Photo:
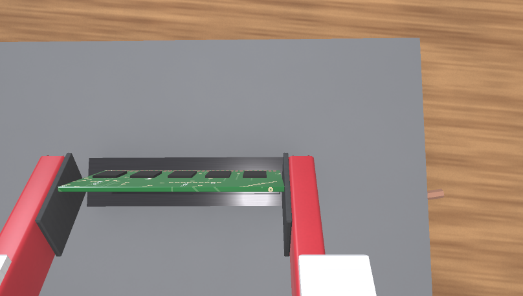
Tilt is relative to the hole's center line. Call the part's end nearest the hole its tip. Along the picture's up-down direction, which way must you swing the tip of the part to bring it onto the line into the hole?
Downward
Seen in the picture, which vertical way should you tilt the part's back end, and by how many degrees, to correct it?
Up, 11°
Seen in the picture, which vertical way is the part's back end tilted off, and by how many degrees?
Down, 11°
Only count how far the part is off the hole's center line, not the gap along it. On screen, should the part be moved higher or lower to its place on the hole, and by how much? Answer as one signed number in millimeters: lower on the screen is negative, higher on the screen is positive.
-7.9 mm
